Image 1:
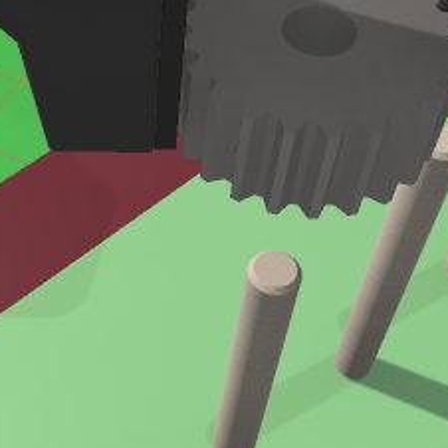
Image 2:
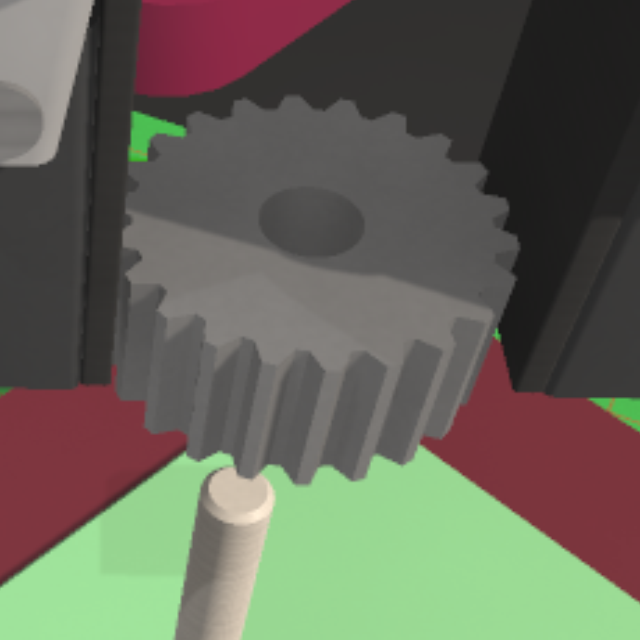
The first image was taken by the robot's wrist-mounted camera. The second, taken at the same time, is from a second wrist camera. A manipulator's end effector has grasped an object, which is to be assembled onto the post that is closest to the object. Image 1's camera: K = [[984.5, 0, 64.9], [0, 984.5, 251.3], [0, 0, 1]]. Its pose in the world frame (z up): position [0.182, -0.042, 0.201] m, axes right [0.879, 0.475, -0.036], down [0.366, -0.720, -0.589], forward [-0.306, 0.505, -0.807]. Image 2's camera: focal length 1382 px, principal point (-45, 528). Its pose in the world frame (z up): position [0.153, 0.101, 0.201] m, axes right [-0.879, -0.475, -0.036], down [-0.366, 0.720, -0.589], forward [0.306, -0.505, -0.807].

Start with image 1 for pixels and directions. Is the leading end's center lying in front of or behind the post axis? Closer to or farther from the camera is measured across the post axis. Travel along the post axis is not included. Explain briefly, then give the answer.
Image 1: leading end at (300, 115), post at (275, 269)
Image 2: leading end at (284, 340), post at (238, 489)
Let g be the gap along the axis, d the offset away from image 1's camera, and s the offset to the right in image 1
s ≈ -1.1 mm
In image 1 it looks 15.7 mm out along the axis: 0.59 g + 0.81 d + 0.01 s = 15.7
In image 2 it looks 11.2 mm out along the axis: 0.62 g - 0.78 d + 0.02 s = 11.2
Solving: g = 22.2 mm, d = 3.2 mm
Answer: Behind

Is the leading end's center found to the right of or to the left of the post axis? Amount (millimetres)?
Left, 1.1 mm
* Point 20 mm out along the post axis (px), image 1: (302, 155)
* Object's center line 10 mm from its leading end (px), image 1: (317, 40)
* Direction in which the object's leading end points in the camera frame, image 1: [0.04, 0.59, 0.81]
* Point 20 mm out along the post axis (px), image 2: (272, 326)
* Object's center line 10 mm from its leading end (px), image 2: (308, 235)
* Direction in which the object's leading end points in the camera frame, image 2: [0.04, 0.59, 0.81]
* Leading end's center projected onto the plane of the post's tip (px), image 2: (244, 522)
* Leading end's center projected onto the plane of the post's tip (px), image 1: (271, 245)
